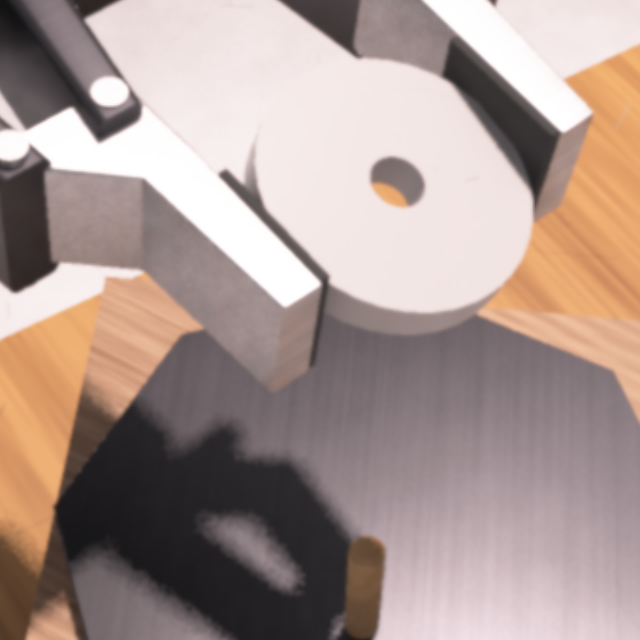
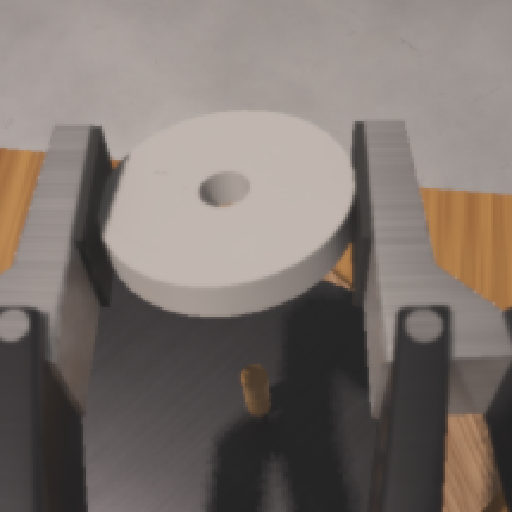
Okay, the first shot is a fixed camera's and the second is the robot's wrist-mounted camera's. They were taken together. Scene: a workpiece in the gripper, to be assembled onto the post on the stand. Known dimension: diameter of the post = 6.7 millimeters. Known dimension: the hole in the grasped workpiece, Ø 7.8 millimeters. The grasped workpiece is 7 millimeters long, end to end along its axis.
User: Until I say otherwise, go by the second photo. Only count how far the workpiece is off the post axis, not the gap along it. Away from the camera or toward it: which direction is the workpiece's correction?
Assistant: Away from the camera.
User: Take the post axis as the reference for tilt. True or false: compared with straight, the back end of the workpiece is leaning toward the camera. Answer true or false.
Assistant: false
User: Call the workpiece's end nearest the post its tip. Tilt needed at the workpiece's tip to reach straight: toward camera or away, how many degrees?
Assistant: Away, 19°
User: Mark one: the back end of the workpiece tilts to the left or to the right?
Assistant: left
